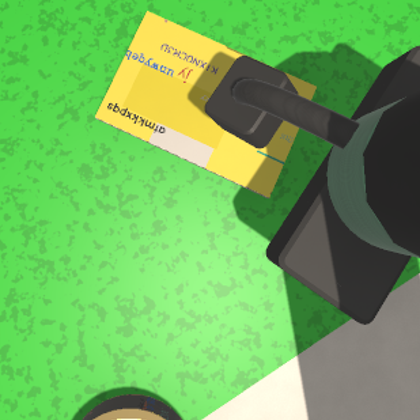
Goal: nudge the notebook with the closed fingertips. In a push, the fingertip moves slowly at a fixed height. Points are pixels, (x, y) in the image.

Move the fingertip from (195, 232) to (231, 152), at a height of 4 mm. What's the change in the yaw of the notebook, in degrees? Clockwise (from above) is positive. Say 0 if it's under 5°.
-14
